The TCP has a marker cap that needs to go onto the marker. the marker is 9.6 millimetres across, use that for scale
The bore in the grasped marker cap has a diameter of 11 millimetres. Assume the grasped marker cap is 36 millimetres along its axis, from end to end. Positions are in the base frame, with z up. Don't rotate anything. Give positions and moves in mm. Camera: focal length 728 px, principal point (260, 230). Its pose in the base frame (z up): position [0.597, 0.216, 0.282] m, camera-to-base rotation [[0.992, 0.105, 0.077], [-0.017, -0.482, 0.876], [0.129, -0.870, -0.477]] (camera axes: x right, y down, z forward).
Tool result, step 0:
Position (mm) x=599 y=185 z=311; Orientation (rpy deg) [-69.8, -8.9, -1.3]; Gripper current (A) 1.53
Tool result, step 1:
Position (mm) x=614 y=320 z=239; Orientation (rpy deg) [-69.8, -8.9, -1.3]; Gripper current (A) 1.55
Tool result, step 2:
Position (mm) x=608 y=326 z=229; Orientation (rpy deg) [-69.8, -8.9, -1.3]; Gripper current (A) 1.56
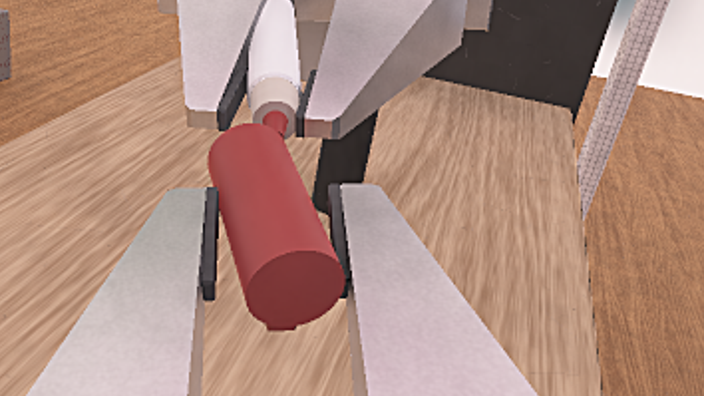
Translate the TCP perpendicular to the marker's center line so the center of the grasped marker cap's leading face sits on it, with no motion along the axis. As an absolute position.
x=613 y=325 z=233

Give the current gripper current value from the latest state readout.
1.56 A
